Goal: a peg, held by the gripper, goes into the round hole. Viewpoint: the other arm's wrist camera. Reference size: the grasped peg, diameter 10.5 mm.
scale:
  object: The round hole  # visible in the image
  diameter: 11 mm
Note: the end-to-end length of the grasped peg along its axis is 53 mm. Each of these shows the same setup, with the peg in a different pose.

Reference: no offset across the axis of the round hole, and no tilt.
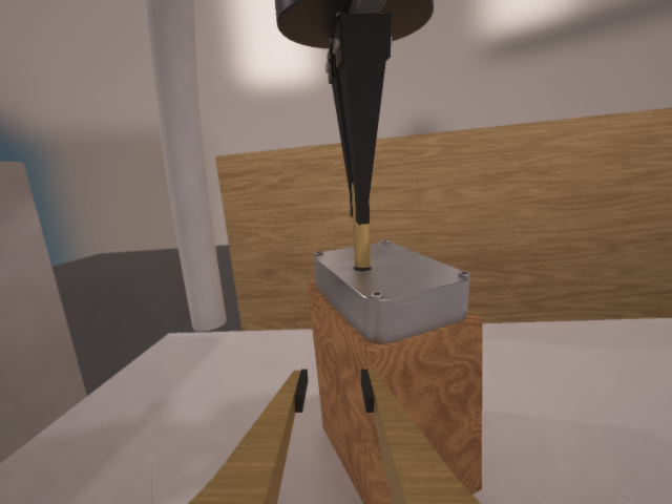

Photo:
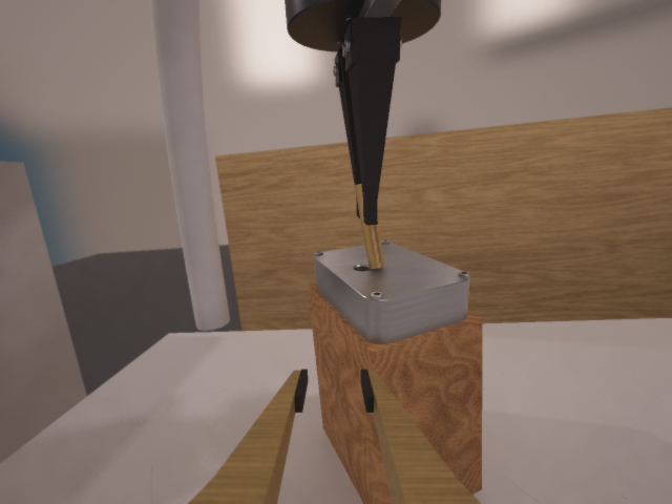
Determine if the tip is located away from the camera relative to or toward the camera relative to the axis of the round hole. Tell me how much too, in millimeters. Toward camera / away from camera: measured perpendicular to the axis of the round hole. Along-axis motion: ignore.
3 mm toward

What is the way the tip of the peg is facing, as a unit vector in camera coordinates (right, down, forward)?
[0.19, 0.98, 0.10]

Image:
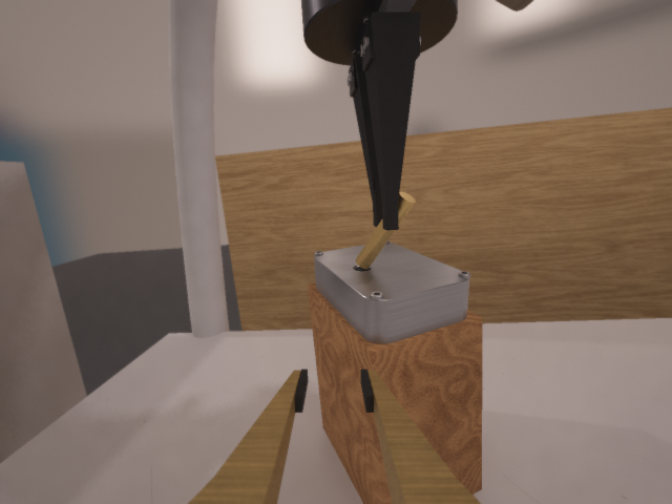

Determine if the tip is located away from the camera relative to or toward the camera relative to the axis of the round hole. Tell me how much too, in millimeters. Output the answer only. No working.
0 mm

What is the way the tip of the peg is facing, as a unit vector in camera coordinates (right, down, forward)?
[-0.42, 0.72, 0.55]

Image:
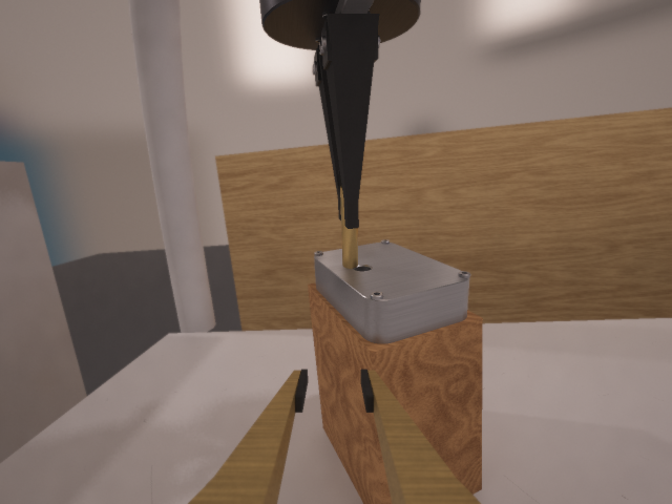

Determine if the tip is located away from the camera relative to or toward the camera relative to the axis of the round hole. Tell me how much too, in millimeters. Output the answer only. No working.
4 mm away

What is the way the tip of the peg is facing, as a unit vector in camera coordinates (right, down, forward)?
[0.04, 0.90, 0.44]

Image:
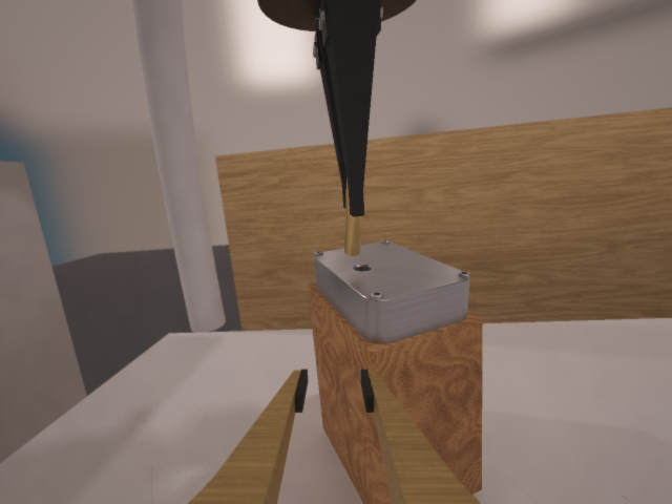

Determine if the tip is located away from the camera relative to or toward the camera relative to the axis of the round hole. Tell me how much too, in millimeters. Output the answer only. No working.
2 mm away

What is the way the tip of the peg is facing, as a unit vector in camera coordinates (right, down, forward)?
[0.00, 0.83, 0.56]

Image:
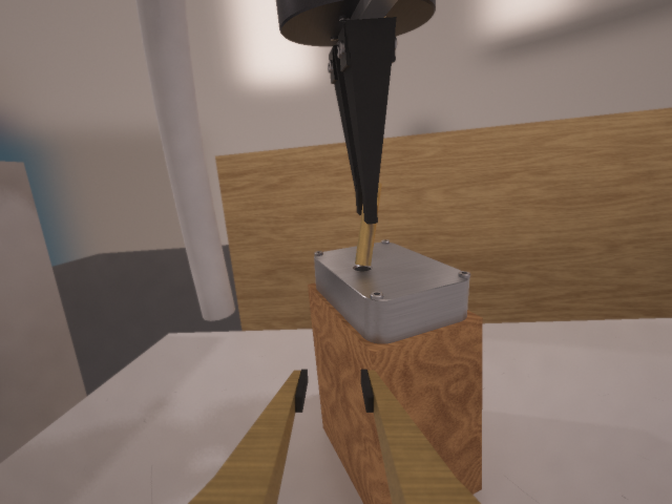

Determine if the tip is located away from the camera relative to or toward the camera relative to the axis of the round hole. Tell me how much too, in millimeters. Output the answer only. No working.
4 mm toward

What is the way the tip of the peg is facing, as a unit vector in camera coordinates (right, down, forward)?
[-0.14, 0.99, -0.03]

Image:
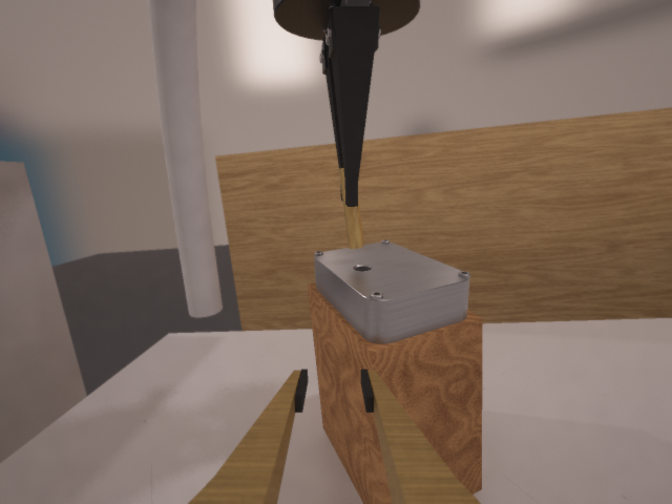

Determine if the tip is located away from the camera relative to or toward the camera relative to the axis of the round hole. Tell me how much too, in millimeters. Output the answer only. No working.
13 mm away

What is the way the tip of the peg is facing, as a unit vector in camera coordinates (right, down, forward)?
[0.13, 0.96, 0.25]

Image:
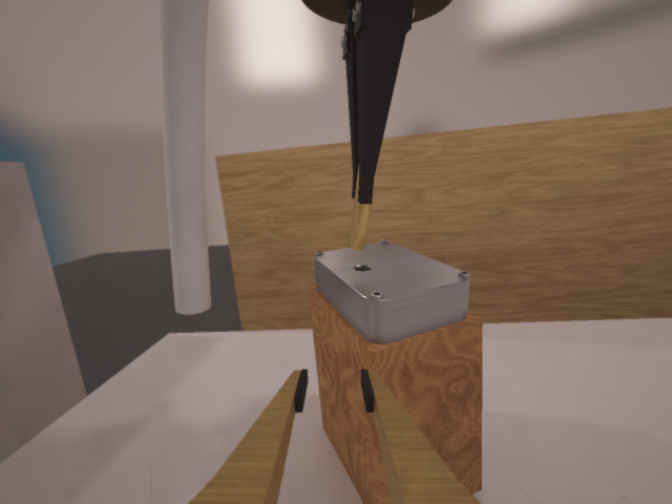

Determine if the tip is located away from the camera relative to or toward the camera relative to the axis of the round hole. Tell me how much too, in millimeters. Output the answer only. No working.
1 mm toward

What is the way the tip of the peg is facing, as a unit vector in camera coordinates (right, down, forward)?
[-0.10, 0.94, 0.32]
